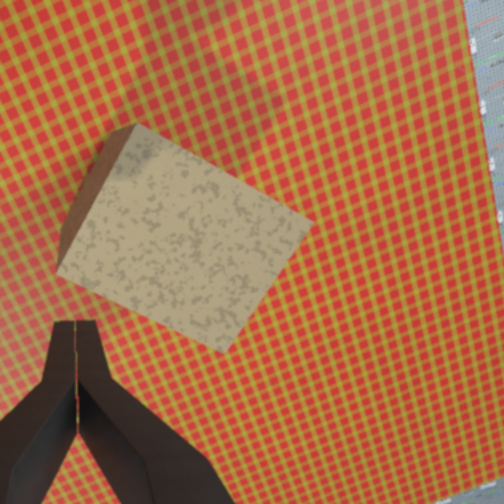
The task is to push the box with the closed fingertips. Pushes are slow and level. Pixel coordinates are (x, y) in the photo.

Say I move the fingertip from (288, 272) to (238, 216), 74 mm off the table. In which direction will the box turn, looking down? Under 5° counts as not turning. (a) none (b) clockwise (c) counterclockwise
c
